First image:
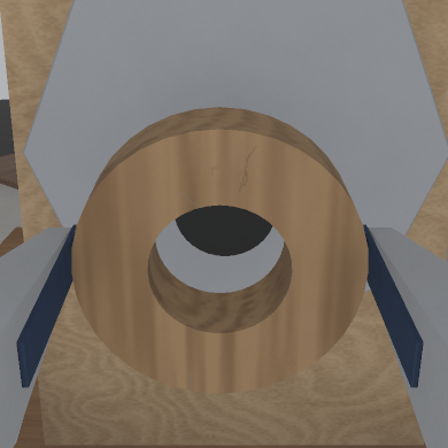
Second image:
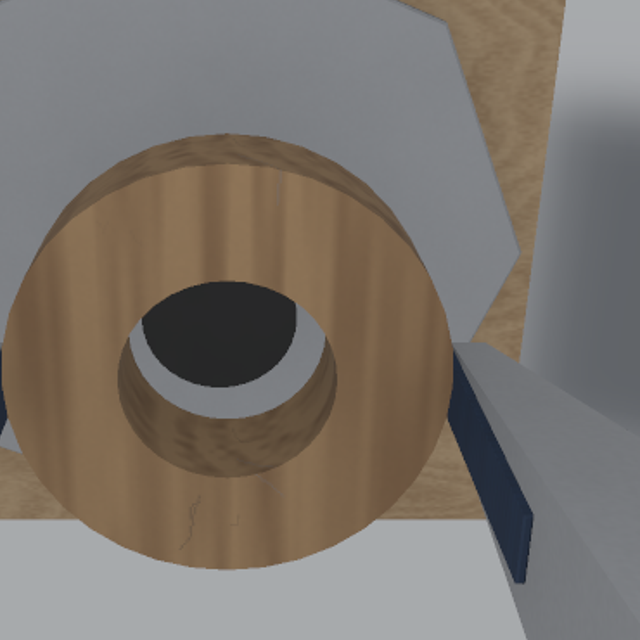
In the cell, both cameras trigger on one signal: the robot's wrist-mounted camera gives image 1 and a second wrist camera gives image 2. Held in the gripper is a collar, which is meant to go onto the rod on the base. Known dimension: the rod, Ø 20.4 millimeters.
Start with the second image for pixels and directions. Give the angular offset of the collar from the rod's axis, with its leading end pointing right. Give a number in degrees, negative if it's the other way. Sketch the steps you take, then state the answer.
Leading end at [227, 331]
10 mm back along its center line: [227, 368]
If it were straight, that would be at [227, 371]
The difference has a component of 0.0 px left
At about 8.79 px/mm, that's 0.0 / 8.79 = 0.0 mm
Its tail end leans asin(0.0 / 10) = 0° that way
Answer: 0
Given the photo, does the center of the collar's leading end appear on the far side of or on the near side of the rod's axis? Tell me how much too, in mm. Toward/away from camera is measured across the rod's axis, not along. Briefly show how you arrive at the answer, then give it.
The second image: leading end at [227, 331], rod at [219, 319]
The first image: leading end at [219, 236], rod at [225, 209]
Let g be the gap along the axis, d the offset away from the second image's camera, and s the offset to the right in the second image
s ≈ 1.0 mm
In the second image it looks 1.5 mm out along the axis: 0.44 g + 0.9 d - 0.01 s = 1.5
In the first image it looks 5.0 mm out along the axis: 0.36 g - 0.93 d - 0.03 s = 5.0
Solving: g = 8.1 mm, d = -2.3 mm
Answer: 2.3 mm to the near side
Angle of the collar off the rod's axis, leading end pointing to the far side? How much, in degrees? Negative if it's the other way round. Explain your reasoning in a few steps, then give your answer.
Leading end at [227, 331]
10 mm back along its center line: [227, 368]
If it were straight, that would be at [227, 371]
The difference has a component of 3.0 px to the near side
At about 7.74 px/mm, that's 3.0 / 7.74 = 0.4 mm
Its tail end leans asin(0.4 / 10) = 2° that way, so its leading end points to the far side
Answer: +2
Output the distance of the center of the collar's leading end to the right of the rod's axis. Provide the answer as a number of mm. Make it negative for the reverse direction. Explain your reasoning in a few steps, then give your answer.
Leading end at [227, 331], rod at [219, 319]
Gap along the axis ≈ 8.1 mm
Pushed straight on, it lands at [227, 304]
Its miss has a component of 7.9 px right
Scale that way ≈ 7.65 px/mm
Offset = 7.9 / 7.65 = 1.0 mm
Answer: +1.0
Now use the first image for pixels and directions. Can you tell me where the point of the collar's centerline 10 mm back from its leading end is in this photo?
[219, 261]
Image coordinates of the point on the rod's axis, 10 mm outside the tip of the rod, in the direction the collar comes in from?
[225, 228]
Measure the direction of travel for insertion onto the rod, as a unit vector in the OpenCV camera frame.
[0.00, -0.32, 0.95]
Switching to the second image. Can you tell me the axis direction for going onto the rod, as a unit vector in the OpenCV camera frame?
[0.00, -0.39, 0.92]
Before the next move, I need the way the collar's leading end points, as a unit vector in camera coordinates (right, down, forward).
[0.00, -0.36, 0.93]
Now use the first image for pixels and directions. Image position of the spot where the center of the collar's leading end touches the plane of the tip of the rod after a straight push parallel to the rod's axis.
[219, 219]
